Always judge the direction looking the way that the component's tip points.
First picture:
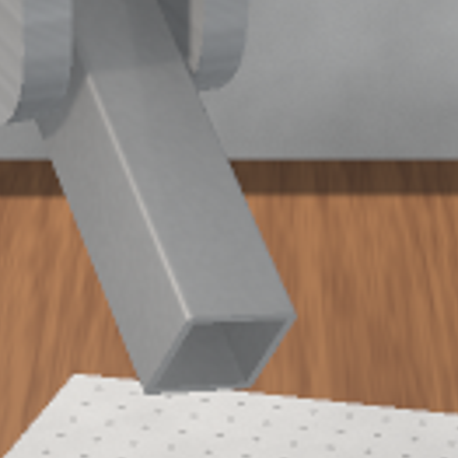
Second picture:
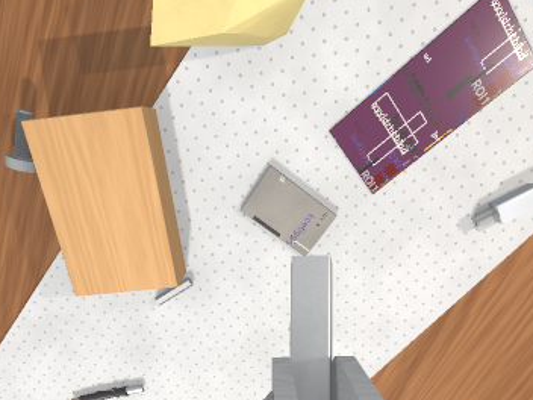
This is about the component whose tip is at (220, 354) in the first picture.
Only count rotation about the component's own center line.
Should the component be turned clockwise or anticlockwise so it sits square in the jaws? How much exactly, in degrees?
Clockwise, 12°

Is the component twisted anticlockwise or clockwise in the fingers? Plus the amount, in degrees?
Anticlockwise, 12°
